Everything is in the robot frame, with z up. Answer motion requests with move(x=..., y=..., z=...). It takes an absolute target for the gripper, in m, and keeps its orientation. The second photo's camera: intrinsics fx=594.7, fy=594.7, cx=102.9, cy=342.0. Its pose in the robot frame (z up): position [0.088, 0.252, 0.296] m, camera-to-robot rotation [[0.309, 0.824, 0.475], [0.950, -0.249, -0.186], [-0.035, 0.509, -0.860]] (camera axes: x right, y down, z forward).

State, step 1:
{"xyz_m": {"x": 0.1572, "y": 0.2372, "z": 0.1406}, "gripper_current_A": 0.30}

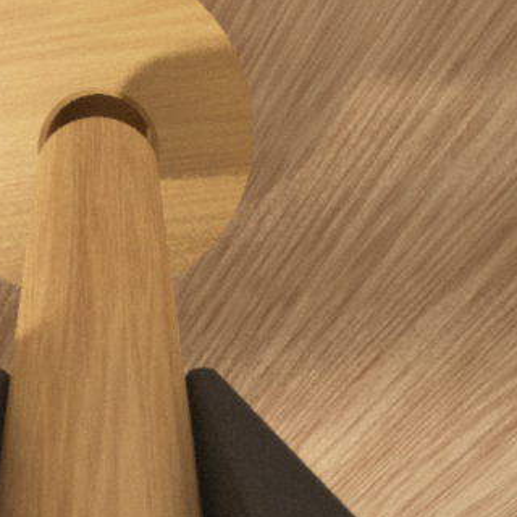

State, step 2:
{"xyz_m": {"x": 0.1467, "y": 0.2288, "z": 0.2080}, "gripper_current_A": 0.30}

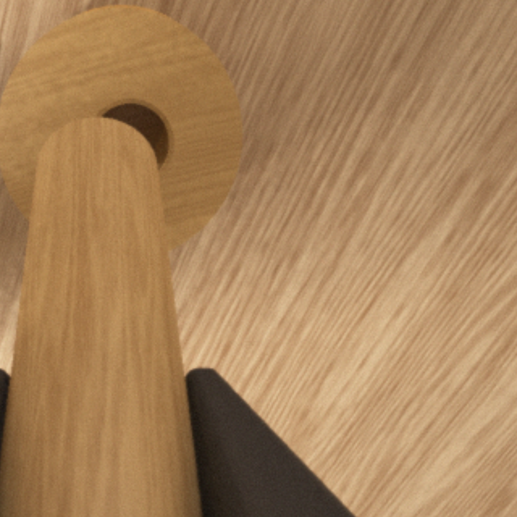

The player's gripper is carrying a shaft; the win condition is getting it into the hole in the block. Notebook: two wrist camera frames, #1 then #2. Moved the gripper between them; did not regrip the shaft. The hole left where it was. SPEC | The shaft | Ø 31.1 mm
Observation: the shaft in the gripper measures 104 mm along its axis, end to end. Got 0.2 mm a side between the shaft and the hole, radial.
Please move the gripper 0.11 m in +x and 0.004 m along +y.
move(x=0.2567, y=0.2328, z=0.2080)
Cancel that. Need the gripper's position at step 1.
{"x": 0.1572, "y": 0.2372, "z": 0.1406}
